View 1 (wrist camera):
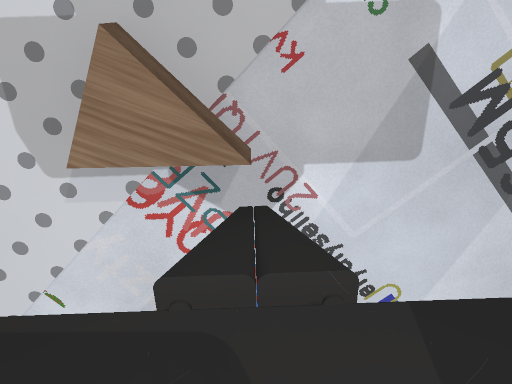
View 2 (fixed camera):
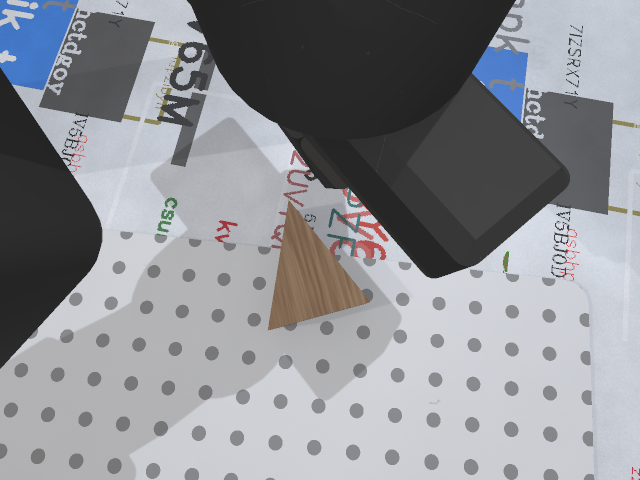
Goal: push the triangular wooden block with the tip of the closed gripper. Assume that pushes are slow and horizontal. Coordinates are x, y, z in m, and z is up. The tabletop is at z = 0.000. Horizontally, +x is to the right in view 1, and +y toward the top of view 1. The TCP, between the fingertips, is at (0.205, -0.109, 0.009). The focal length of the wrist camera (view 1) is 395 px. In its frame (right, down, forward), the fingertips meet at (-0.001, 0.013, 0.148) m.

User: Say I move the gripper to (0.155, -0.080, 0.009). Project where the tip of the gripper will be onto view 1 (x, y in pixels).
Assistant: (109, 152)

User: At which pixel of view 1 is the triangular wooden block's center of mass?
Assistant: (147, 117)

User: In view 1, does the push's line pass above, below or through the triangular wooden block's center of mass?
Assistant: Below it

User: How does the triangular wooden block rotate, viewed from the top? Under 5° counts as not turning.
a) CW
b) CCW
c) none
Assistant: a
